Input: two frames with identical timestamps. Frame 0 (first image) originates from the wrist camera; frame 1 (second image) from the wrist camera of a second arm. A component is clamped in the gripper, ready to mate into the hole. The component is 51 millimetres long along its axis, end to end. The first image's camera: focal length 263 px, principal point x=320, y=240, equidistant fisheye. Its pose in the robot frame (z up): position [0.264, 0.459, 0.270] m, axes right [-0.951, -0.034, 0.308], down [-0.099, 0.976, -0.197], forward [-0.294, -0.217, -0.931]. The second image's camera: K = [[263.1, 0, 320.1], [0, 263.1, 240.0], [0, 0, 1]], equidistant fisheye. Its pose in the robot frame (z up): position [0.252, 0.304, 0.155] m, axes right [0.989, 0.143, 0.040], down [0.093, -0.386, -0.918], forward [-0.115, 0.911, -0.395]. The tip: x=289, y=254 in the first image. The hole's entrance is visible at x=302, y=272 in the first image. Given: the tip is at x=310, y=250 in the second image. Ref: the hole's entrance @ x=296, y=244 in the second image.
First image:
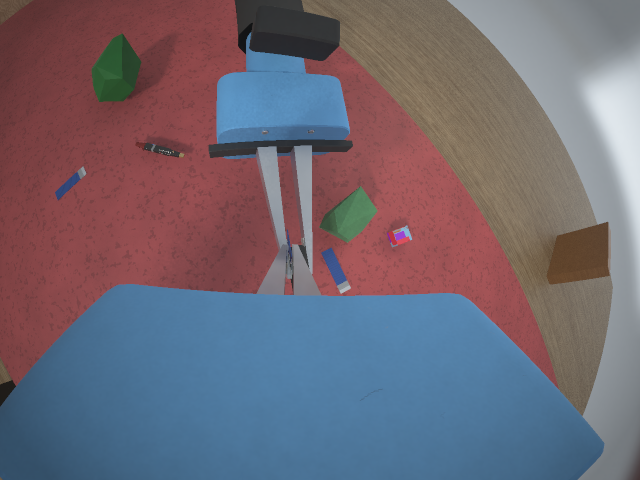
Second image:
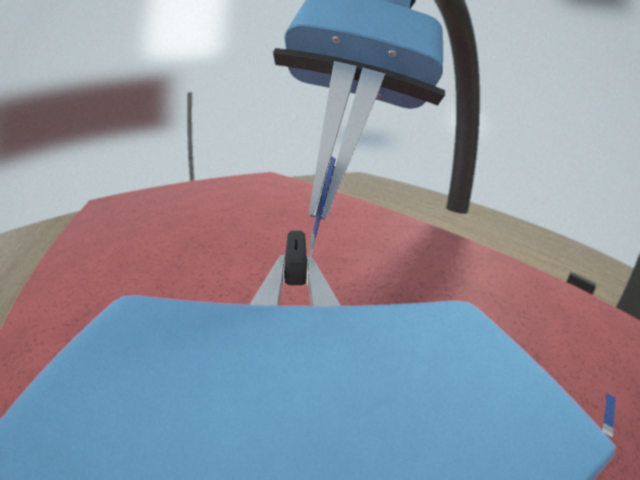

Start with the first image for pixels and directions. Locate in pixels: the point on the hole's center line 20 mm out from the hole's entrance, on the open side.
x=309, y=270

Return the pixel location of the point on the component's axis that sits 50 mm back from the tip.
x=289, y=242

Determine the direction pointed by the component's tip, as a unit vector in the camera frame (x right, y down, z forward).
[-0.12, 0.16, 0.98]

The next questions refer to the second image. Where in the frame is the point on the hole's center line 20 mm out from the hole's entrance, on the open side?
x=297, y=211

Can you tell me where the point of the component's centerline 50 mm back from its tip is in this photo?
x=333, y=158

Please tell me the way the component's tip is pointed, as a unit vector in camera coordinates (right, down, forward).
[-0.24, 0.90, 0.36]

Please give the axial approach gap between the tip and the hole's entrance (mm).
2.9 mm

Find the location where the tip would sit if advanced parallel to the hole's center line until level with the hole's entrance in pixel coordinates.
x=310, y=255

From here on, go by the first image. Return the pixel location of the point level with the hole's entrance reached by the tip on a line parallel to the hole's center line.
x=288, y=254

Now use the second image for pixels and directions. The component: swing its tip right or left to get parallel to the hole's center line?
Right

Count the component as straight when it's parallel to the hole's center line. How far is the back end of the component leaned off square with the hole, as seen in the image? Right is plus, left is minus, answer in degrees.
10°

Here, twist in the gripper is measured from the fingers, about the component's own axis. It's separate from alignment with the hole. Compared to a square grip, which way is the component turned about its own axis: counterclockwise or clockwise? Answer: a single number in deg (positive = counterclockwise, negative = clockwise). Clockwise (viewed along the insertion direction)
+11

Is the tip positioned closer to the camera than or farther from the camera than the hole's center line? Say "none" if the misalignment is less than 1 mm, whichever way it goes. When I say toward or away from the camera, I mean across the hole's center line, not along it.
Closer

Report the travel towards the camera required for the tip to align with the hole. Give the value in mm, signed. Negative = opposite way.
-13.6
